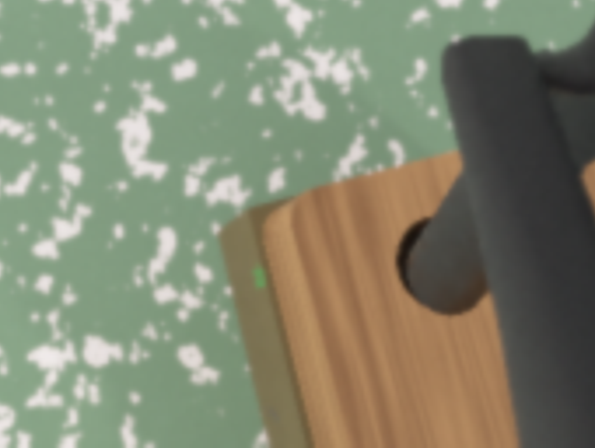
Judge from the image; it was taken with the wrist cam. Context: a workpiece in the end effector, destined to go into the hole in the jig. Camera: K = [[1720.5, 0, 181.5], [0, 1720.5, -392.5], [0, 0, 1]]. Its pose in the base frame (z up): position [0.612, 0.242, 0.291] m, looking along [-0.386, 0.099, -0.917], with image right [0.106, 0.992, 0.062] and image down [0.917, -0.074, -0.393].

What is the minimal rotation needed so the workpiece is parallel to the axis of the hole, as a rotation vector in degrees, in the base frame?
[-2, 9, 0]

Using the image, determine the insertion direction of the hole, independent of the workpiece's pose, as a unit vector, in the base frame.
[0.00, 0.00, -1.00]

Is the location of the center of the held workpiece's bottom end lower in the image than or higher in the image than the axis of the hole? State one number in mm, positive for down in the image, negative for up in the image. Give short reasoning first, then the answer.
Leading end at [446, 274], hole at [440, 262]
Gap along the axis ≈ 22.8 mm
Pushed straight in, it lands at [406, 281]
Its miss has a component of 19.4 px down in the image
Scale that way ≈ 9.37 px/mm
Offset = 19.4 / 9.37 = 2.1 mm
Final answer: 2.1

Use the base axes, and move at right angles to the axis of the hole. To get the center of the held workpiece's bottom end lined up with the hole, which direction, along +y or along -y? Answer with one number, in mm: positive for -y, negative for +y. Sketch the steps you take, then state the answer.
Move right ≈ 4.1 mm, along [0.11, 0.99, 0.00]
Move down in the image ≈ -2.1 mm, along [0.99, -0.11, 0.00]
y: 4.1 × 0.99 + -2.1 × -0.11 = 4.3 mm
Final answer: -4.3

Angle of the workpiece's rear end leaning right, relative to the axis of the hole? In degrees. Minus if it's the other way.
-3

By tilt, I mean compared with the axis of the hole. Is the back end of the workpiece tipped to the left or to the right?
left

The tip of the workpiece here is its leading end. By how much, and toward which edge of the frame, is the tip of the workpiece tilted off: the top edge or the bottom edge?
8° toward the bottom edge

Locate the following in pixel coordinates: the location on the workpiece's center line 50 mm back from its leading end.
[539, 148]

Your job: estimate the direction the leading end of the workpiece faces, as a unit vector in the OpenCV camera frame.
[-0.01, 0.52, 0.85]

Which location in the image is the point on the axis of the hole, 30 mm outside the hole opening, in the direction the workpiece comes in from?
[500, 249]

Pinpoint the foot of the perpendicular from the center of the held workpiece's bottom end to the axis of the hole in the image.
[484, 252]
